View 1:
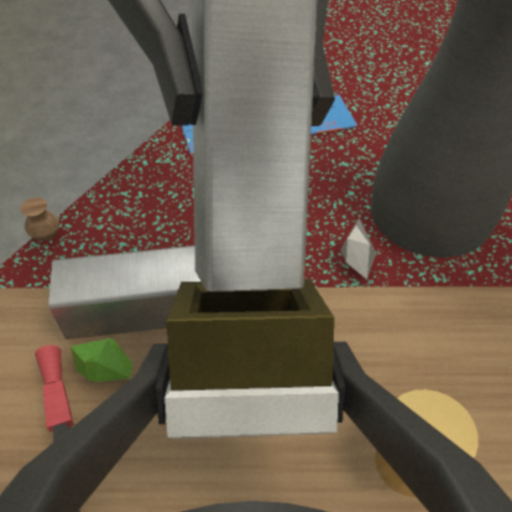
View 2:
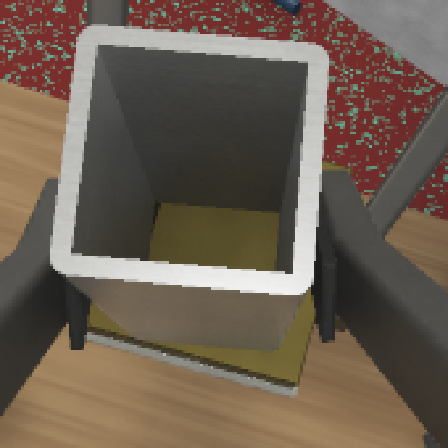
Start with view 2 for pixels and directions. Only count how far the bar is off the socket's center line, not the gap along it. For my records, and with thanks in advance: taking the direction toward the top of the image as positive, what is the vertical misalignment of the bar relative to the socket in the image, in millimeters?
-5.7 mm

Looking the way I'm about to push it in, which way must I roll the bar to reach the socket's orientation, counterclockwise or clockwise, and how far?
Clockwise, 10°.

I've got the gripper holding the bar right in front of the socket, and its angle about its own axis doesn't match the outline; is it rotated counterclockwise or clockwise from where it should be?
It's rotated 10° counterclockwise from where it should be.

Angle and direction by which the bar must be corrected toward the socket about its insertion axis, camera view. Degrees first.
10° clockwise

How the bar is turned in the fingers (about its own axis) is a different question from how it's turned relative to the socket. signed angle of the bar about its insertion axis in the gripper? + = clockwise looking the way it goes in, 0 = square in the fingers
+7°

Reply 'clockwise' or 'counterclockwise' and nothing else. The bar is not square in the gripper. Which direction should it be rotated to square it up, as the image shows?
counterclockwise

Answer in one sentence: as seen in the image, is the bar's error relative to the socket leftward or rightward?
Its error is leftward.

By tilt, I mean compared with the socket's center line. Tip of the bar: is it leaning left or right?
Right.

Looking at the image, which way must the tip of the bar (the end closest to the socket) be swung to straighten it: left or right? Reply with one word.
left
